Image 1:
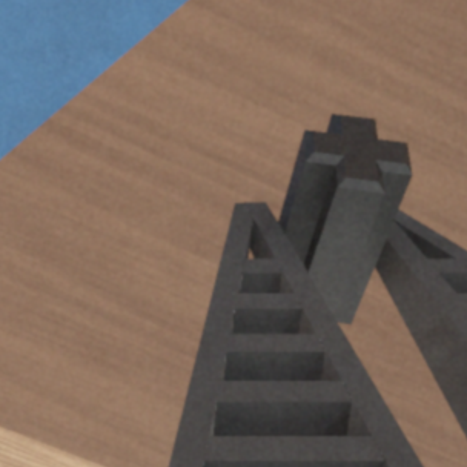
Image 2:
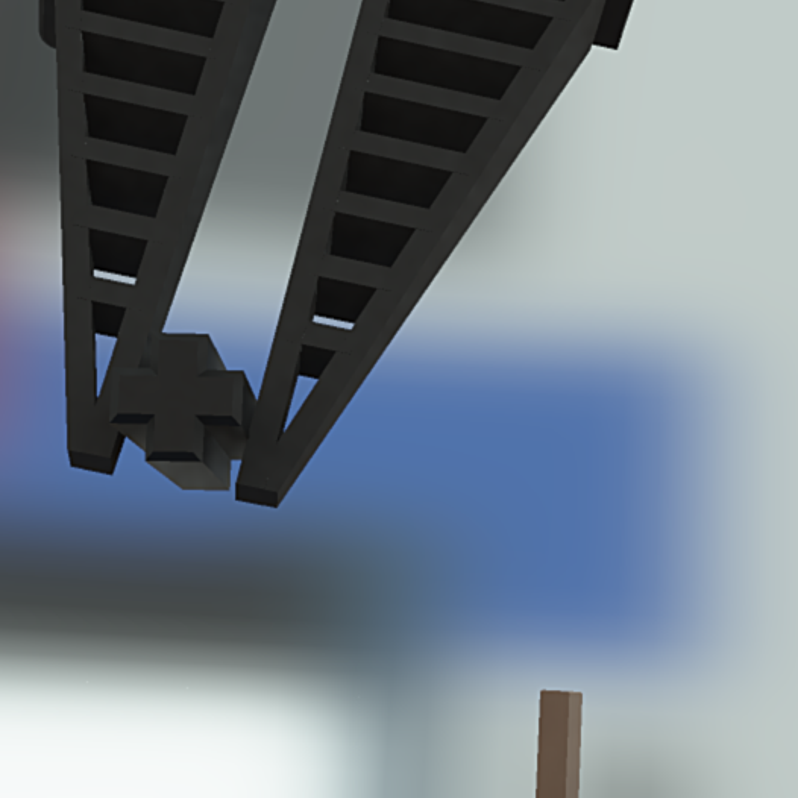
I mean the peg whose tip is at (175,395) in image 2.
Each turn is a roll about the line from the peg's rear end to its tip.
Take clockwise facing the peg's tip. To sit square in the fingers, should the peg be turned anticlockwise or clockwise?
Clockwise
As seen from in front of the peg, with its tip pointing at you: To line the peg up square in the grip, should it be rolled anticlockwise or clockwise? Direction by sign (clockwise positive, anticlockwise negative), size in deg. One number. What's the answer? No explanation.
10
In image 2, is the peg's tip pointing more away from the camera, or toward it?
Toward
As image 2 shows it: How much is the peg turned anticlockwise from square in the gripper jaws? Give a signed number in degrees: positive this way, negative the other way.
10
